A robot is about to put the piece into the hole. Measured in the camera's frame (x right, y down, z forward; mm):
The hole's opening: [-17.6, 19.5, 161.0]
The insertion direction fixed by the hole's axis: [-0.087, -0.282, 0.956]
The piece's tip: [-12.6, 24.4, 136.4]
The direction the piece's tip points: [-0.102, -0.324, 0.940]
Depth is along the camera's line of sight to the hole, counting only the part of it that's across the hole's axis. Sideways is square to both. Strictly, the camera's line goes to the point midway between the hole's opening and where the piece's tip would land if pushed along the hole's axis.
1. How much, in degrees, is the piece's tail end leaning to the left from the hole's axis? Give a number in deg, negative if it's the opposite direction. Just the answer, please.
-1

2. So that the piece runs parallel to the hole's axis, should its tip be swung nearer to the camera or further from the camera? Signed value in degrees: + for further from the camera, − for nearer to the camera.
3

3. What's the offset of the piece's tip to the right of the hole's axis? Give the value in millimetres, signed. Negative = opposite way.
2.7

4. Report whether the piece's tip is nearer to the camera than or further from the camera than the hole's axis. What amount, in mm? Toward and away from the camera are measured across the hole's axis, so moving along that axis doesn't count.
nearer, 2.4 mm
